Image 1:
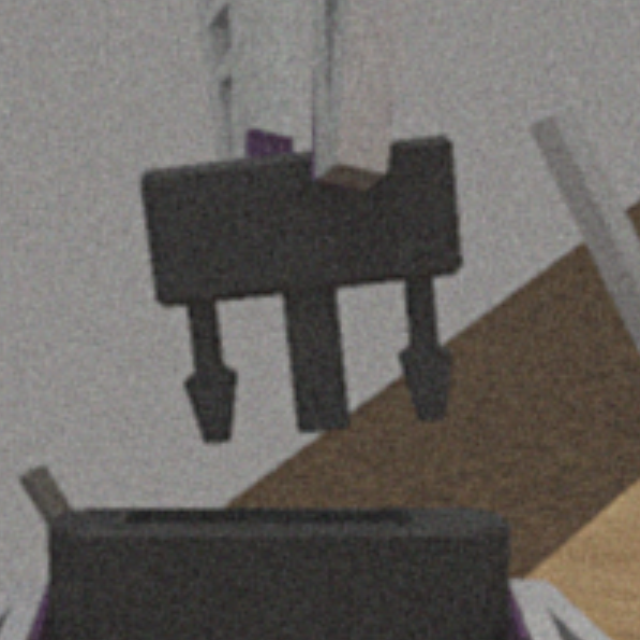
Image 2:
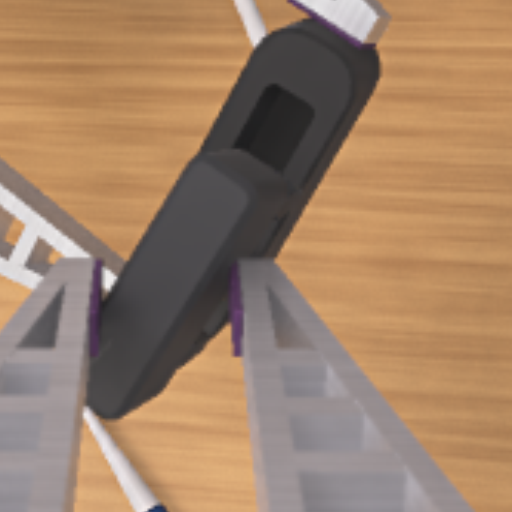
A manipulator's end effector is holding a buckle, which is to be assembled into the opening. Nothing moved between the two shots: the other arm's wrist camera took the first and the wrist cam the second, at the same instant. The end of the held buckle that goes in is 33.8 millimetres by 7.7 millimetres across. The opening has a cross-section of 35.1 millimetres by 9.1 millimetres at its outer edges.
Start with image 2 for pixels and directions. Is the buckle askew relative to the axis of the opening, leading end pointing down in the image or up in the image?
Down
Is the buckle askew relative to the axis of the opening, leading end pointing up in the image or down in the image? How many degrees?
Down, 8.3°
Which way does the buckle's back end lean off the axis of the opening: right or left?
Left
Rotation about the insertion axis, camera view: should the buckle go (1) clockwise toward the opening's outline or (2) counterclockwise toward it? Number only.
2
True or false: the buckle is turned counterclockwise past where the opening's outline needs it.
False
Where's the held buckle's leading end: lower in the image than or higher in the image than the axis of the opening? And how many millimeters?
Lower, 9 mm
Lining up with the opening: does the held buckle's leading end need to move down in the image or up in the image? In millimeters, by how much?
Up, 9 mm
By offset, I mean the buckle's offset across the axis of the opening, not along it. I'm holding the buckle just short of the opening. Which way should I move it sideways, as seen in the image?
Left.
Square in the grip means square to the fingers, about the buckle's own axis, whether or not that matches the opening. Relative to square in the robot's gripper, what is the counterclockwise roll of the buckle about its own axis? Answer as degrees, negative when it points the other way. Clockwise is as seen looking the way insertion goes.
-32.5
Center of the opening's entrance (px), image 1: (268, 517)
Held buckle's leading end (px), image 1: (324, 426)
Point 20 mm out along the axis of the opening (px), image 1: (268, 354)
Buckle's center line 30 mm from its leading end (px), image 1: (297, 184)
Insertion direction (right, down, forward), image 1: [0.00, 0.99, 0.15]
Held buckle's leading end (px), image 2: (231, 260)
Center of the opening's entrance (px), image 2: (241, 188)
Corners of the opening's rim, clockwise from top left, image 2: (269, 79), (319, 109), (214, 291), (168, 262)
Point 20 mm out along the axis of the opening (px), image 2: (204, 217)
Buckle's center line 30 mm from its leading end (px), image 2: (163, 287)
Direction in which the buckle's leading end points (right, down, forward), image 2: [0.34, -0.07, 0.94]
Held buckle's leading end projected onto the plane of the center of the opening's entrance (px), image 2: (250, 243)
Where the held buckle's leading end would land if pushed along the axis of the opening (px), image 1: (323, 509)
